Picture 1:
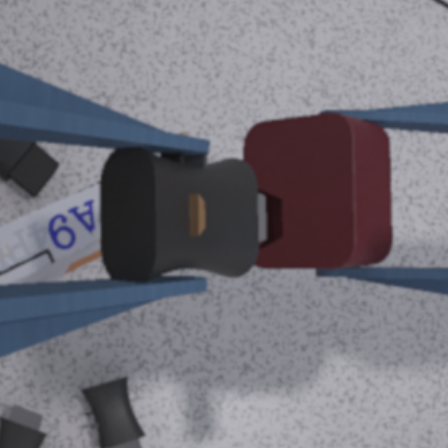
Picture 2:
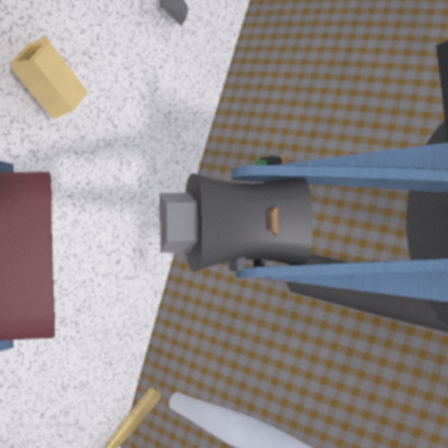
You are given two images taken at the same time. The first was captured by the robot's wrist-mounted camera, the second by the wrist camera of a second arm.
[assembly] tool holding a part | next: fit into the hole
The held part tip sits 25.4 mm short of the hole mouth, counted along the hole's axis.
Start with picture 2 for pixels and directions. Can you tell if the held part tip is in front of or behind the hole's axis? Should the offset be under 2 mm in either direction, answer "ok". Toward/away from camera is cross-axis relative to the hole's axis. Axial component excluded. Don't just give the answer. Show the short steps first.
Picture 2: tip at (163, 222), hole at (47, 228)
Picture 1: tip at (252, 218), hole at (269, 218)
Let g be the gap along the axis, d the offset away from picture 2's camera, and s the offset downward in picture 2
s ≈ -1.0 mm
In picture 2 it looks 26.0 mm out along the axis: 1.0 g - 0.05 d = 26.0
In picture 1 it looks 3.4 mm out along the axis: 0.57 g + 0.82 d + 0.06 s = 3.4
Solving: g = 25.3 mm, d = -13.4 mm
=> in front

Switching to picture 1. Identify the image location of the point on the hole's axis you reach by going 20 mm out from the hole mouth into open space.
(216, 217)

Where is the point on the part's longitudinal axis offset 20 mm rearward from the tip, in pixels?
(185, 216)

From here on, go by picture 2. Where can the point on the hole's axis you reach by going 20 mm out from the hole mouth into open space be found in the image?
(128, 227)

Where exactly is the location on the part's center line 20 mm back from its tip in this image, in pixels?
(245, 221)

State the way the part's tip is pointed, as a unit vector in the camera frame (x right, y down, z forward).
[-0.94, 0.03, -0.34]

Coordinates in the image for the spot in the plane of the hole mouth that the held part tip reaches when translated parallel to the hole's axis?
(49, 224)

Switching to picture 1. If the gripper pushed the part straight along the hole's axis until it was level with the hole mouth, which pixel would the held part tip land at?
(319, 219)

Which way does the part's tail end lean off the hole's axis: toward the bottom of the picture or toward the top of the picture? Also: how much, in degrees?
0°

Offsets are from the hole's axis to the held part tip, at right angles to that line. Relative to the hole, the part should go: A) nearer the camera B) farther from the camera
B
